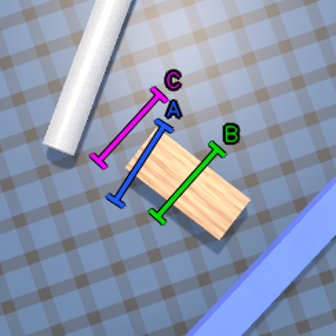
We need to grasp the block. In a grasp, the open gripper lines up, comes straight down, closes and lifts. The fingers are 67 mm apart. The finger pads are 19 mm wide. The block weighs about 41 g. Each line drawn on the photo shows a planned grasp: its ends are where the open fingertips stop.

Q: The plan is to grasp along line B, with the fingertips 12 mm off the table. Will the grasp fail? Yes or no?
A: No
